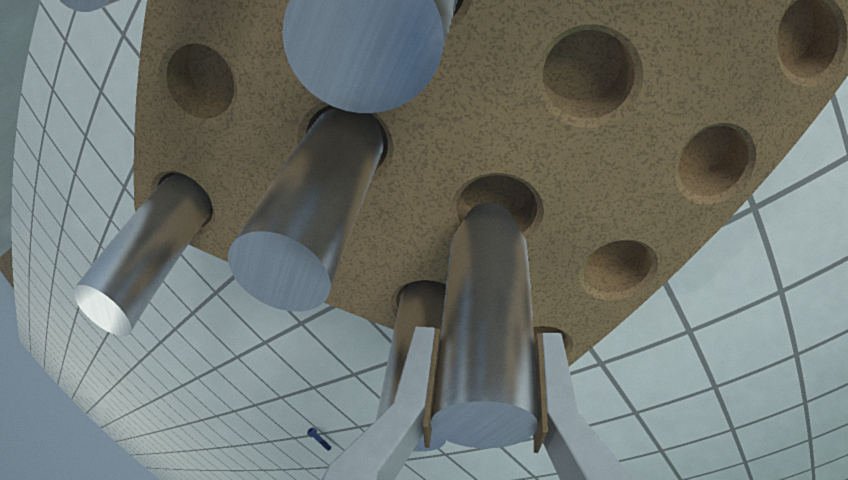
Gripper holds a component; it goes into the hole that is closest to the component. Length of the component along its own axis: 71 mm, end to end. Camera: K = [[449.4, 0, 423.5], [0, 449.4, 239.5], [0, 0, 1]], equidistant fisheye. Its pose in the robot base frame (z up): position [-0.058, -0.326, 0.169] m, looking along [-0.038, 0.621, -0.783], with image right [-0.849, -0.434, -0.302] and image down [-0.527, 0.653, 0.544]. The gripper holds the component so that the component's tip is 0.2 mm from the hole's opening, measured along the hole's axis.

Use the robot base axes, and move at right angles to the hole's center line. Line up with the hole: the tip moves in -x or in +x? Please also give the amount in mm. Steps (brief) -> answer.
Move right ≈ 2.6 mm, along [-0.83, -0.53, -0.18]
Move away from the camera ≈ -3.0 mm, along [-0.52, 0.85, -0.11]
x: 2.6 × -0.83 + -3.0 × -0.52 = -0.6 mm
=> -x, 0.6 mm
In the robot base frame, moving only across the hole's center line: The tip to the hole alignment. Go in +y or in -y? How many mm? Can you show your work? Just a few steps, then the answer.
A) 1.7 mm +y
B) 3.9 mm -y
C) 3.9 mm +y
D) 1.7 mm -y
Move right ≈ 2.6 mm, along [-0.83, -0.53, -0.18]
Move away from the camera ≈ -3.0 mm, along [-0.52, 0.85, -0.11]
y: 2.6 × -0.53 + -3.0 × 0.85 = -3.9 mm
=> B
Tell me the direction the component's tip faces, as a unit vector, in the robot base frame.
[0.21, 0.00, -0.98]
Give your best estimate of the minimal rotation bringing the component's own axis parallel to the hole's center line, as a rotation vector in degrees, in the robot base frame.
[0, 0, 0]
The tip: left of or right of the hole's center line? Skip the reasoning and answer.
left
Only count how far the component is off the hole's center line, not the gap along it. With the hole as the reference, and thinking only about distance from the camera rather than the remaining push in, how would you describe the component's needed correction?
Closer to the camera
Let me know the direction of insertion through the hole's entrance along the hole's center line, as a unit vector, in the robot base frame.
[0.21, 0.01, -0.98]
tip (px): (488, 221)
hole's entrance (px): (496, 213)
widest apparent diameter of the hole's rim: 81 px
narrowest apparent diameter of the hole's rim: 66 px
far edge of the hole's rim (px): (497, 244)
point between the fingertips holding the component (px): (487, 345)
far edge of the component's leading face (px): (489, 238)
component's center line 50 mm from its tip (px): (487, 348)
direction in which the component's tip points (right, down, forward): [0.11, -0.64, 0.76]
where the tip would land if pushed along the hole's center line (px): (488, 220)
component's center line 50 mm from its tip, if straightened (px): (487, 348)
